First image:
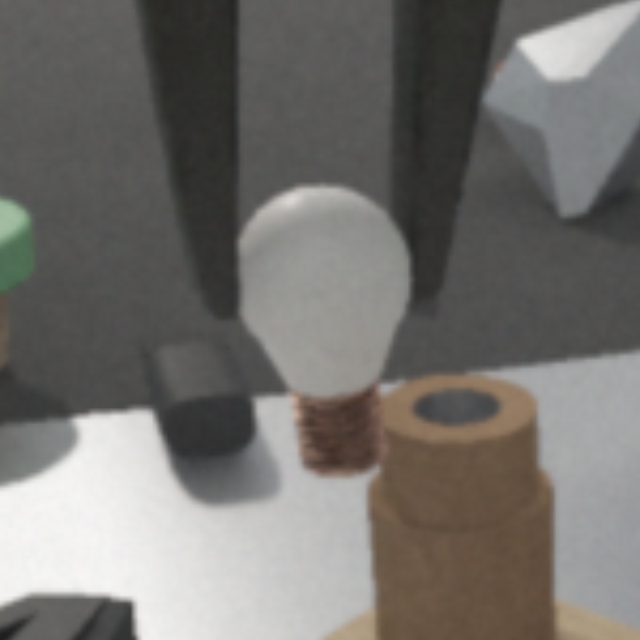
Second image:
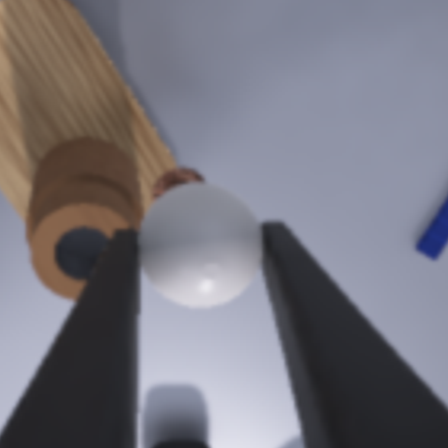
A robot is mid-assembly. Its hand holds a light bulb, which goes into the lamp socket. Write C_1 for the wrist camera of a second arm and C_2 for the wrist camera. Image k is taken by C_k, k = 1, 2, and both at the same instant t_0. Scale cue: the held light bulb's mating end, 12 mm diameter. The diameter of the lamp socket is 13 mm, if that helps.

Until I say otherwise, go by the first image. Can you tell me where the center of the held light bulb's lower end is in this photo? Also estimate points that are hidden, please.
(344, 459)
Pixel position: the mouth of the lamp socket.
(456, 406)
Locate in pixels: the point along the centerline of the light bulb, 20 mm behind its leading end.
(326, 318)
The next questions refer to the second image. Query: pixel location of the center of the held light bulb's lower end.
(180, 193)
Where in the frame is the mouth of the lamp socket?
(84, 254)
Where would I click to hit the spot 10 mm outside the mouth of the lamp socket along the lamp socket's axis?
(83, 275)
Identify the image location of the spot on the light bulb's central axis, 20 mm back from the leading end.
(195, 231)
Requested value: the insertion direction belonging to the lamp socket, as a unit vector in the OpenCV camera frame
[-0.06, -0.30, 0.95]
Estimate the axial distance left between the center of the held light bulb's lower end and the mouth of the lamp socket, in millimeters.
1.6
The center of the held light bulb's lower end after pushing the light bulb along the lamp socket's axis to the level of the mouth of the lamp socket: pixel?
(179, 190)
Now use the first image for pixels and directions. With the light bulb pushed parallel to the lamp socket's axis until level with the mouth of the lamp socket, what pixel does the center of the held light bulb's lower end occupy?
(344, 470)
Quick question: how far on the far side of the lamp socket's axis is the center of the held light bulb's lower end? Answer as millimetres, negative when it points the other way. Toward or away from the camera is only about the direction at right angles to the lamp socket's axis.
-18.7
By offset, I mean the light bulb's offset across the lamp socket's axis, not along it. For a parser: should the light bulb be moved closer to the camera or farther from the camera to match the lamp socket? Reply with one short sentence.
It should be moved farther from the camera.
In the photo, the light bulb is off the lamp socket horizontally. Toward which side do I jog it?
The right side
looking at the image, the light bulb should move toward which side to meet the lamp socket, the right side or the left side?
the right side
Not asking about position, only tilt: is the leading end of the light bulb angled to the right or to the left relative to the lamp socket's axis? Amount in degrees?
3 degrees right
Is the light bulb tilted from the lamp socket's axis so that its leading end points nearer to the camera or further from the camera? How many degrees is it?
1 degree further
